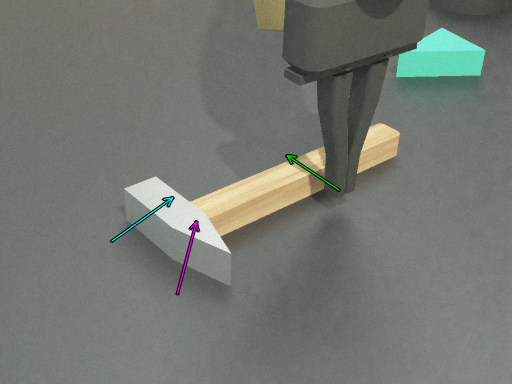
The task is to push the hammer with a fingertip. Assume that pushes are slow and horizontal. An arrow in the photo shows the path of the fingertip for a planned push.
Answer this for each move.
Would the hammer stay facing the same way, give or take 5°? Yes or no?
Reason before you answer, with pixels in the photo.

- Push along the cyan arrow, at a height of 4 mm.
Center of mass: (190, 218)
Path: (111, 241) to (172, 198)
Looking along the push, its line passes 31 mm left of the center of mass.
Pushing on the left turns it clockwise.
Answer: No
